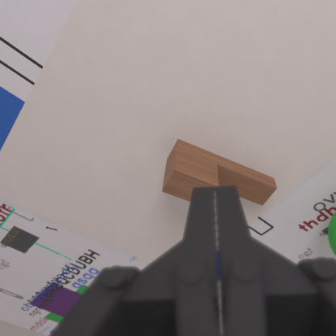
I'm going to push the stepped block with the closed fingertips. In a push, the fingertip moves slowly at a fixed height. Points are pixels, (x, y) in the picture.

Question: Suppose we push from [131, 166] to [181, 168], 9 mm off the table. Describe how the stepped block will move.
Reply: It slides, and turns clockwise by about 5° (seen from above).
